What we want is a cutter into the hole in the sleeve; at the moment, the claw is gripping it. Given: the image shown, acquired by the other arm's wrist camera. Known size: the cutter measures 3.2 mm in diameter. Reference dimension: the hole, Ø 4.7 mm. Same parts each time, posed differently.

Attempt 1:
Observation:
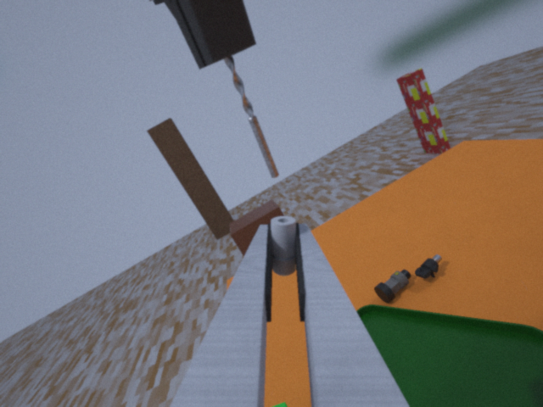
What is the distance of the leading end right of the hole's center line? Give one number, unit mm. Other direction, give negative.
-2.7
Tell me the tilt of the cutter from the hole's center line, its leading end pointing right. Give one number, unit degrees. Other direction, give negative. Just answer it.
18
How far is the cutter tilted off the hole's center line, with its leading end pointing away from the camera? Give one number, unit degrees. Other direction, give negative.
12
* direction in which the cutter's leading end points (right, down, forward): [0.35, 0.82, 0.46]

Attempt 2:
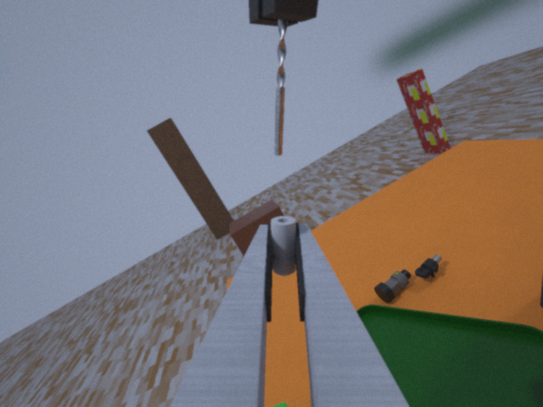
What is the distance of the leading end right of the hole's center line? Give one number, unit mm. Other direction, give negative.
-1.4
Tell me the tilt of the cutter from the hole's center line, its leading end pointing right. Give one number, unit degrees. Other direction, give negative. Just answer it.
-3
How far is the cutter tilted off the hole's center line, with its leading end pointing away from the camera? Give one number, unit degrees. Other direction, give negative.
6
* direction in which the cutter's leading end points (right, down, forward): [-0.02, 0.92, 0.40]

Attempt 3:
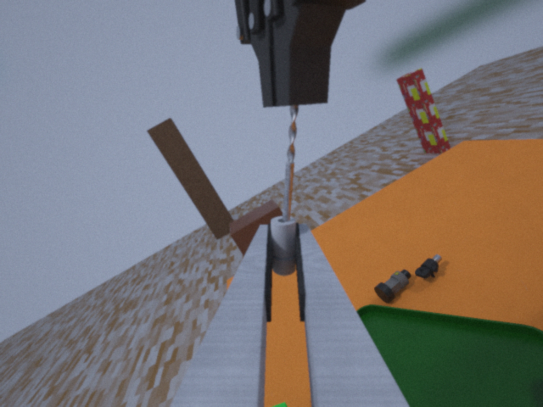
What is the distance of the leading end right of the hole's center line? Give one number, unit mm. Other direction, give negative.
1.2
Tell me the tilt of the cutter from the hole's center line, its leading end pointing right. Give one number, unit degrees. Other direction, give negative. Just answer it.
-5
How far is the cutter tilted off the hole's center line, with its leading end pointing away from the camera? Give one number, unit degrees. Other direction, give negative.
5
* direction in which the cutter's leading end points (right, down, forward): [-0.05, 0.92, 0.38]

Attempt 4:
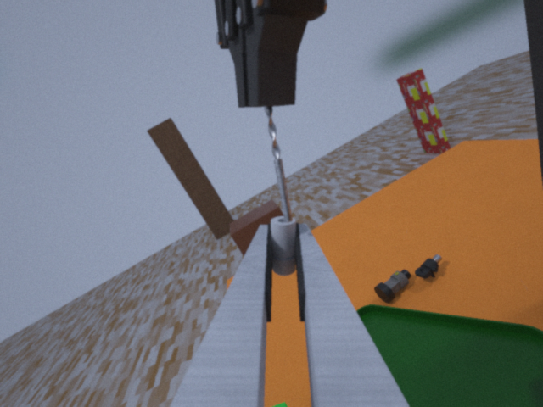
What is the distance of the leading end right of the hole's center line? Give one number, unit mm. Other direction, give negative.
2.3
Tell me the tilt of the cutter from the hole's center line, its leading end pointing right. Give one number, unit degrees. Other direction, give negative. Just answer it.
9
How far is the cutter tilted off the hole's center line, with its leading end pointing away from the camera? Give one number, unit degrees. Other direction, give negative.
-12
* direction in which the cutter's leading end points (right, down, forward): [0.18, 0.98, 0.08]

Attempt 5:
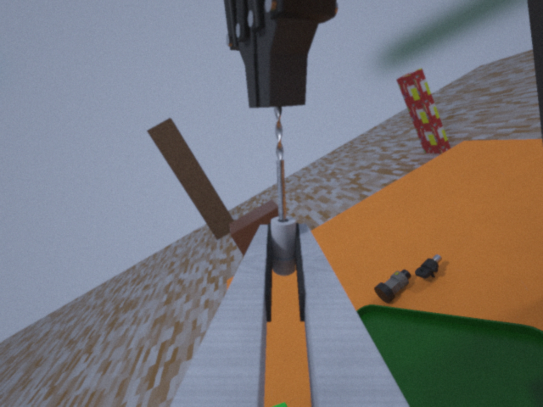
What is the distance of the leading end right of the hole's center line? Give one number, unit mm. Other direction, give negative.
-0.3
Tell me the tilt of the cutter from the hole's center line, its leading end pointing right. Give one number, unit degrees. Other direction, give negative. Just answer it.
1
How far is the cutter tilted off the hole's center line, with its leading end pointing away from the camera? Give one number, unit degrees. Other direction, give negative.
-7
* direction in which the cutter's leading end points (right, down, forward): [0.05, 0.98, 0.19]

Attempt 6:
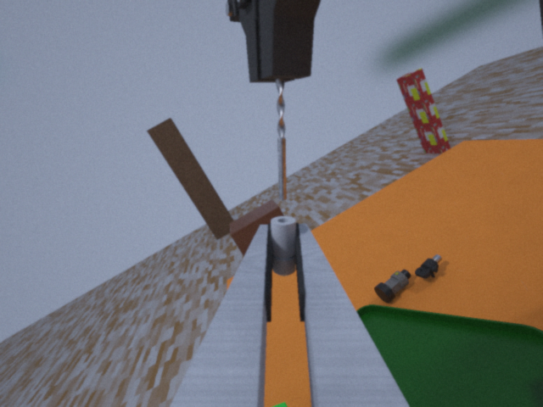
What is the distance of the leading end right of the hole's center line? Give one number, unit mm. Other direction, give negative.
0.0
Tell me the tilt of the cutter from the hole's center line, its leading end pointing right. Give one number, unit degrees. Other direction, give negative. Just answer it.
0
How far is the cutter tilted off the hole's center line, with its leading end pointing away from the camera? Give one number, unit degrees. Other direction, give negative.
0
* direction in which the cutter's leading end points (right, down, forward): [0.03, 0.95, 0.30]

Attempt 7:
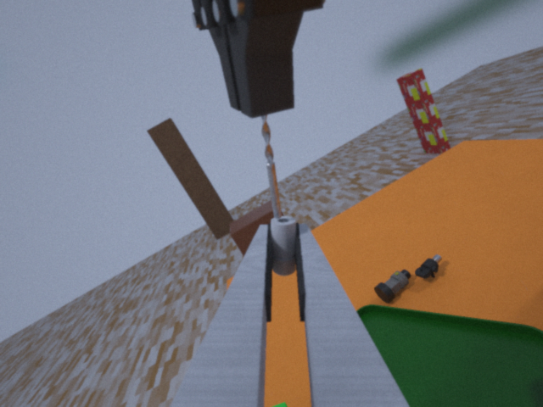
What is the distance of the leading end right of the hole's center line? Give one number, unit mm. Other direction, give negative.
-2.1
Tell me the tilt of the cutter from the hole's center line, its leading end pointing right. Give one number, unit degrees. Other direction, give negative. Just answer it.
5
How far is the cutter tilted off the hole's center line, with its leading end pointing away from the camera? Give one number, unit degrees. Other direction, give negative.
14
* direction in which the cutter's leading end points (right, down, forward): [0.13, 0.84, 0.52]
